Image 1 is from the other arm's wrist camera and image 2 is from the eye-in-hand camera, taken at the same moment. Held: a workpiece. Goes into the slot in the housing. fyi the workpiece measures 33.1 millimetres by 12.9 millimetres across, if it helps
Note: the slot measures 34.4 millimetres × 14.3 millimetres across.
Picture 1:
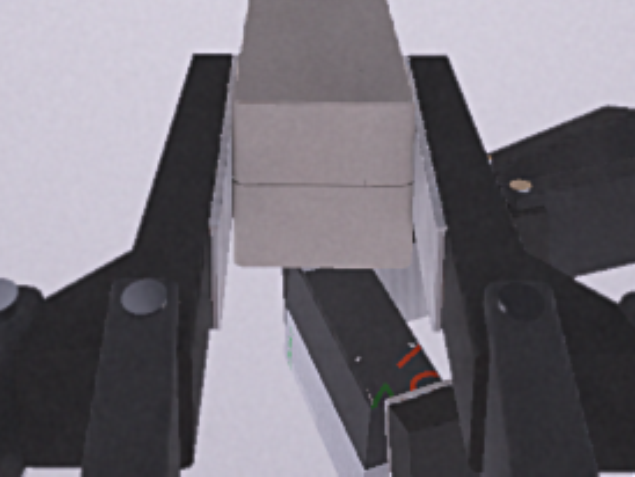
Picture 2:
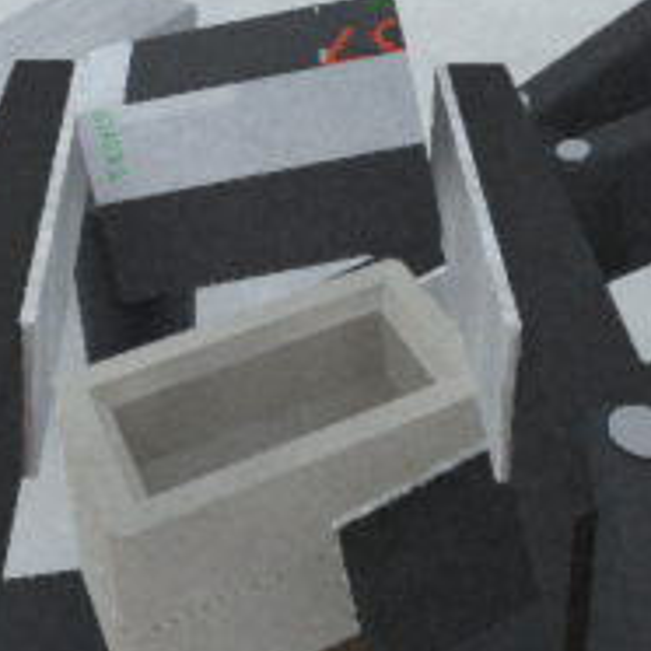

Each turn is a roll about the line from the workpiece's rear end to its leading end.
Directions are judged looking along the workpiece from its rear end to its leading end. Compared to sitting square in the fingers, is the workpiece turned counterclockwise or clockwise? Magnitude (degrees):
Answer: 0.2 degrees clockwise
